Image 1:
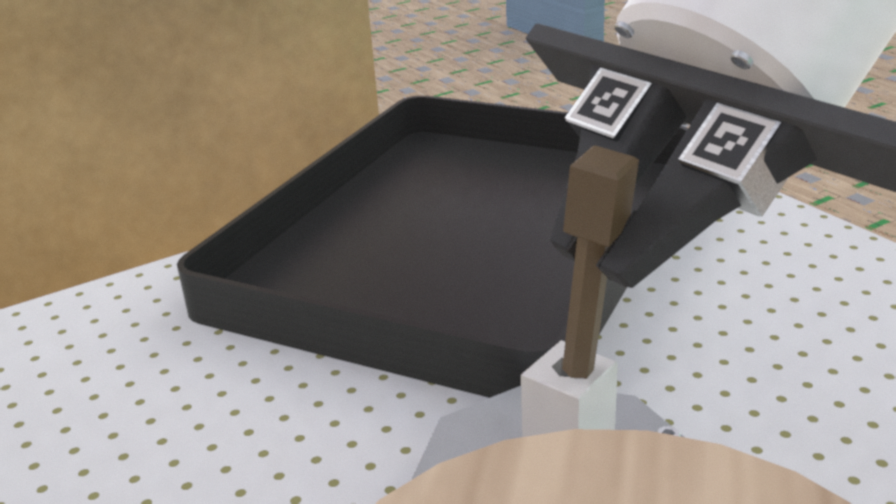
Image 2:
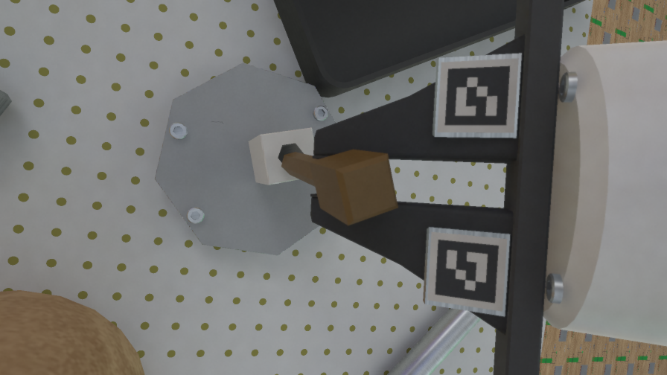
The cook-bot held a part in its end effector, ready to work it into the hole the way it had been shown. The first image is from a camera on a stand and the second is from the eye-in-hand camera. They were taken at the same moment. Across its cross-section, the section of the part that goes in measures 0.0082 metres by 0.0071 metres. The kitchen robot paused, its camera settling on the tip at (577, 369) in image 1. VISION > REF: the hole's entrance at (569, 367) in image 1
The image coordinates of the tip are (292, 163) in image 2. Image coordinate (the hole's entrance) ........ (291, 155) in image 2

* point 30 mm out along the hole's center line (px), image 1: (570, 268)
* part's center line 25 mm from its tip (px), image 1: (588, 291)
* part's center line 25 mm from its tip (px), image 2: (313, 170)
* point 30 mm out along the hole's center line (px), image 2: (316, 151)
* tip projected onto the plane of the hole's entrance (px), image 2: (291, 163)
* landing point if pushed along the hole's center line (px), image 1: (577, 371)

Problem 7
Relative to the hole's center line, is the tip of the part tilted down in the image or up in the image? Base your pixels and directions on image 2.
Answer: up

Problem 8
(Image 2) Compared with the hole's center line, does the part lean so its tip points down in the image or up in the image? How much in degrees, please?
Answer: 6.0 degrees up

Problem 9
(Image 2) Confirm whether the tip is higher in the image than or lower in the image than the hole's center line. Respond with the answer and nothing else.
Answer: lower

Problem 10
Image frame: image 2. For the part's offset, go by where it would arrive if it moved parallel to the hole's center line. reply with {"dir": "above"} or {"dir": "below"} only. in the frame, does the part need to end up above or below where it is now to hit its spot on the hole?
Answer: {"dir": "above"}

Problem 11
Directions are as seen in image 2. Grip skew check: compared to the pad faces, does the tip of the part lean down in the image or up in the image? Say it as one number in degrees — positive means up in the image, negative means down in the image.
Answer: 6.0

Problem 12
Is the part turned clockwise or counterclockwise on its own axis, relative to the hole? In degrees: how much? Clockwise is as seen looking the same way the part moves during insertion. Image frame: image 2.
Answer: 6.4 degrees counterclockwise

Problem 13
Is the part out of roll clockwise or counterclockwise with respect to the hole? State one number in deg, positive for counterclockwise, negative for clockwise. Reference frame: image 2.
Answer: 6.4

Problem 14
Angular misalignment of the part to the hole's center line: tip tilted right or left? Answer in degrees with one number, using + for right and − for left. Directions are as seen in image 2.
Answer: -0.8
